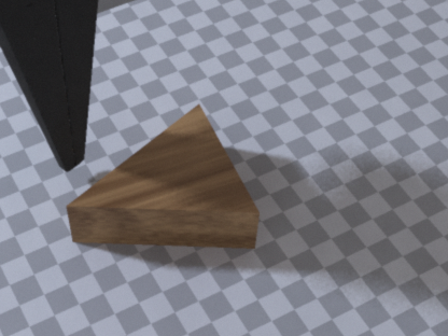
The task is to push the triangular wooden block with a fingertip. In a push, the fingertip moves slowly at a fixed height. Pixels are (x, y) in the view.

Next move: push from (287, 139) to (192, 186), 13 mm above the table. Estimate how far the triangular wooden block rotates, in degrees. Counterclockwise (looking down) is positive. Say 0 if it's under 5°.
0
